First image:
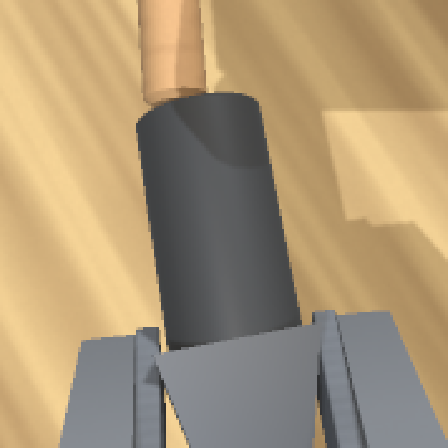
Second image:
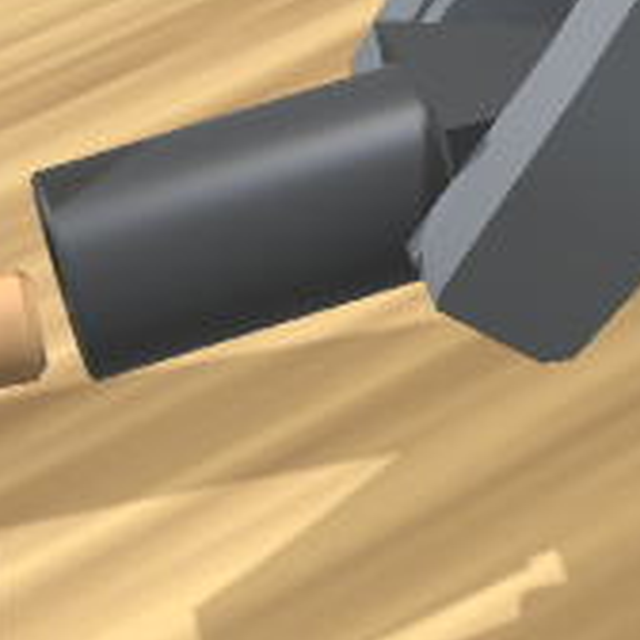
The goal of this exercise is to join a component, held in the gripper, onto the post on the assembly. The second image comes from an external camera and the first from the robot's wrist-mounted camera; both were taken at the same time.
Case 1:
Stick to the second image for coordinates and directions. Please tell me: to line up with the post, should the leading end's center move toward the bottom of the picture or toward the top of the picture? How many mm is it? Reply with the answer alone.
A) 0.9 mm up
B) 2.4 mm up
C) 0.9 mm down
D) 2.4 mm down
D

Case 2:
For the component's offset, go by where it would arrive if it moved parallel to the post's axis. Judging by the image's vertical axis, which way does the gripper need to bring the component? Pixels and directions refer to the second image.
Down

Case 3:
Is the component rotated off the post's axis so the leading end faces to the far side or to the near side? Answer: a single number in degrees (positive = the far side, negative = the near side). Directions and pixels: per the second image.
-2

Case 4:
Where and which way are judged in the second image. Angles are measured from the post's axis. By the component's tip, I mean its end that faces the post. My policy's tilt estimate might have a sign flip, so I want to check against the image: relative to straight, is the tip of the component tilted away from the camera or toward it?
The tip is tilted toward the camera.

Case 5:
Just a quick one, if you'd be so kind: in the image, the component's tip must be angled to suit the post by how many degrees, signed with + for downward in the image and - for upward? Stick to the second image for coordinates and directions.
-6°

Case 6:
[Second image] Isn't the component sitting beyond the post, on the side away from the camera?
Yes

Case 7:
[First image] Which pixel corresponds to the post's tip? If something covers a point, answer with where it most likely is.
(175, 104)

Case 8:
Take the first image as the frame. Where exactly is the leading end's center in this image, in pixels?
(197, 114)

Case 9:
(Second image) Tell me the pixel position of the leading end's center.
(60, 278)

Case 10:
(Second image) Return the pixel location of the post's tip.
(40, 322)

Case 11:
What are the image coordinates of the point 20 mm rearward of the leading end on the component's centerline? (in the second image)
(372, 182)

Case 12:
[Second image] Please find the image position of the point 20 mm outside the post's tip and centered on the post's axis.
(365, 259)

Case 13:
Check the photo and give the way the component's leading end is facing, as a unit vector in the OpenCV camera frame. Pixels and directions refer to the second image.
[-0.95, 0.28, -0.15]

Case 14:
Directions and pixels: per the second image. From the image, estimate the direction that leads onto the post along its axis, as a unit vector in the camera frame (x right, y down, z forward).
[-0.98, 0.18, -0.10]

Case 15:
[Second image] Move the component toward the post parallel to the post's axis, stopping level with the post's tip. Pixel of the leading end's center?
(33, 283)

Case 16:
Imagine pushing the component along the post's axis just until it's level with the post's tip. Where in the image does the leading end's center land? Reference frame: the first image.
(196, 98)
